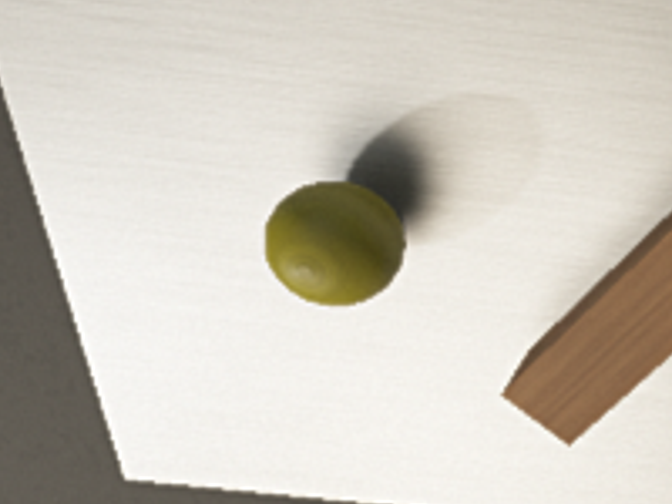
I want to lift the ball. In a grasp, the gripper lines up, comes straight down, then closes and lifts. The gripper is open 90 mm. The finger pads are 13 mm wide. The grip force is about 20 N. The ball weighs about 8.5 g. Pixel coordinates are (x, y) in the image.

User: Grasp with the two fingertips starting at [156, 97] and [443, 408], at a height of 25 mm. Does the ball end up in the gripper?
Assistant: No.
